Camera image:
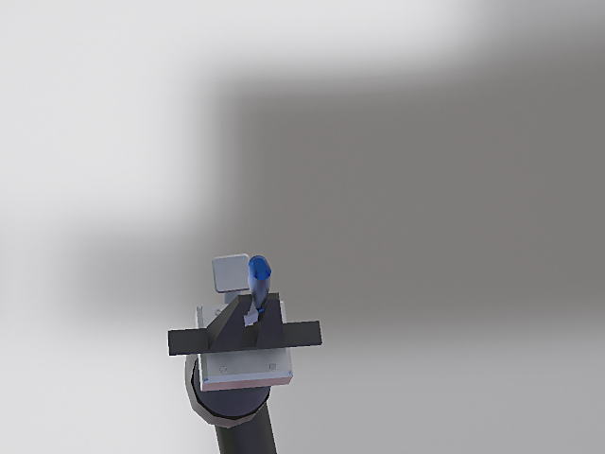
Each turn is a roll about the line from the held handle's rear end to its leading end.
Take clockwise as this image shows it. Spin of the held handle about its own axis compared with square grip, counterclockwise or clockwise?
Counterclockwise
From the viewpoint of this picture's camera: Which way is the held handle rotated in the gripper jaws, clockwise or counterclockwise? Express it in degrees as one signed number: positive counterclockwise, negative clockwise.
20
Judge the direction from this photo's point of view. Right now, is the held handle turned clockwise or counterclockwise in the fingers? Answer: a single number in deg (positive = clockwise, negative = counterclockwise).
-20
